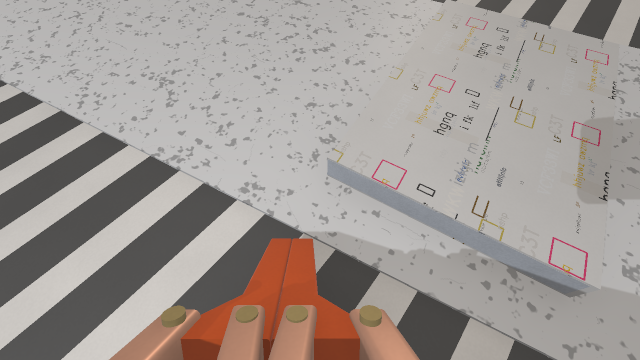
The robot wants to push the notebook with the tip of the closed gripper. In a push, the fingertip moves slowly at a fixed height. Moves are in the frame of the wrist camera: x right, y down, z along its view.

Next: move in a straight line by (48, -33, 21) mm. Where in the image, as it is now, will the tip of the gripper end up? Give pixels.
(410, 162)

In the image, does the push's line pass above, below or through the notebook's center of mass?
Through it

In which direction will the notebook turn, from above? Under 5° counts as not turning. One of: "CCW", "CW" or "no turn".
no turn
